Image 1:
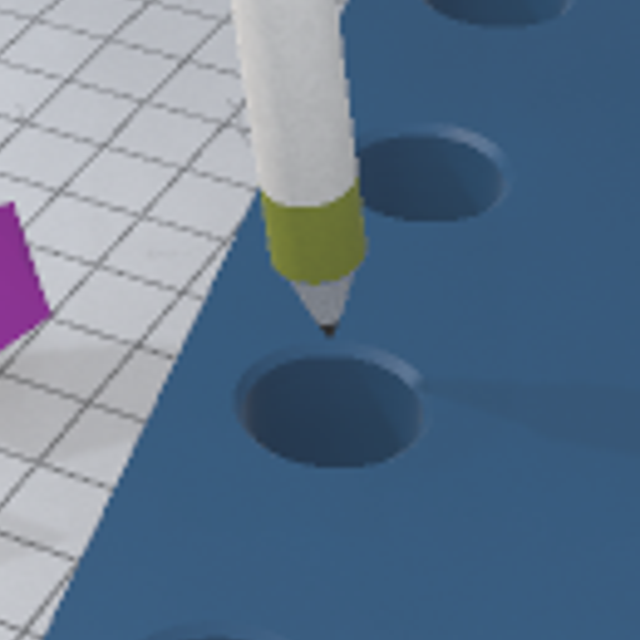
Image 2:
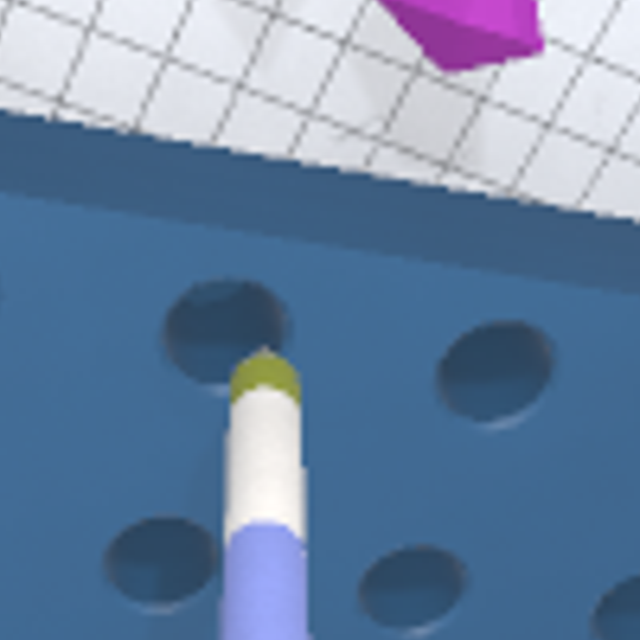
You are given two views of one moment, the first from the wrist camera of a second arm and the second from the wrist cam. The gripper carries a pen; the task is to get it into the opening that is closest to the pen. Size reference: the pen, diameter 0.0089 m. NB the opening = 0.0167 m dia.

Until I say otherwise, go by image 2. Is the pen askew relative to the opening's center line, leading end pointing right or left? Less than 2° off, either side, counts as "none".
Right
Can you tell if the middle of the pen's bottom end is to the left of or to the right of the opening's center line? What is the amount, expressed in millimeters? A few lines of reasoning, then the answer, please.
Leading end at (264, 349), opening at (226, 337)
Gap along the axis ≈ 4.4 mm
Pushed straight in, it lands at (260, 332)
Its miss has a component of 34.2 px right
Scale that way ≈ 7.36 px/mm
Offset = 34.2 / 7.36 = 4.6 mm
Final answer: Right, 4.6 mm
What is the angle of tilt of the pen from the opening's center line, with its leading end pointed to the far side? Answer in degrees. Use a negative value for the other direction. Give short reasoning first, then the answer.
Leading end at (264, 349)
50 mm back along its center line: (264, 542)
If it were straight, that would be at (332, 584)
The difference has a component of 52.9 px to the near side
At about 6.91 px/mm, that's 52.9 / 6.91 = 7.7 mm
Its rear end leans asin(7.7 / 50) = 9° that way, so its leading end points to the far side
Final answer: 9
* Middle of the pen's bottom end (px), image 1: (329, 334)
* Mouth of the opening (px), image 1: (333, 402)
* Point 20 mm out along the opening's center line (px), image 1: (339, 226)
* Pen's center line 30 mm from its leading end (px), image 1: (296, 95)
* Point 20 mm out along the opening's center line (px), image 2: (247, 419)
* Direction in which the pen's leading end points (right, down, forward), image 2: [0.00, -0.52, 0.85]
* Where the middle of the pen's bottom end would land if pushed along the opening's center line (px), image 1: (328, 371)
